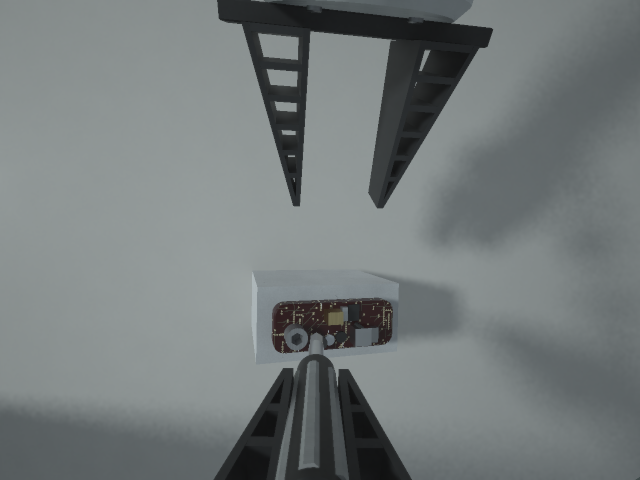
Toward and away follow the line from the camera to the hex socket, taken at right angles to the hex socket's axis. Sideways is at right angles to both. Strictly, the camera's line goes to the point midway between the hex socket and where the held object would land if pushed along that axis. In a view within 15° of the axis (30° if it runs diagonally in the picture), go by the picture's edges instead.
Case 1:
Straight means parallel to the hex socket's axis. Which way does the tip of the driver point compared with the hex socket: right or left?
Right
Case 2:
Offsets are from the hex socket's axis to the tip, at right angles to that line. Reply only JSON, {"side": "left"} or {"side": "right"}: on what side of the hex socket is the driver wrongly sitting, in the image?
{"side": "right"}
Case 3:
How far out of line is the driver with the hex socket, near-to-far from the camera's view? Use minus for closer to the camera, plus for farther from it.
-4.1 mm
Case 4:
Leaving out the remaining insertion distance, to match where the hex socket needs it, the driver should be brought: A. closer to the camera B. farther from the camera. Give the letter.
B
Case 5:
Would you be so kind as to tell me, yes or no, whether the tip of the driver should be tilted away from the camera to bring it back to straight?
No
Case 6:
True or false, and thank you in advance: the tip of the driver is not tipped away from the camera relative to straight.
False
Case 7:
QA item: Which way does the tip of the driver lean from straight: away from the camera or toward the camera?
The tip leans 8° away from the camera.
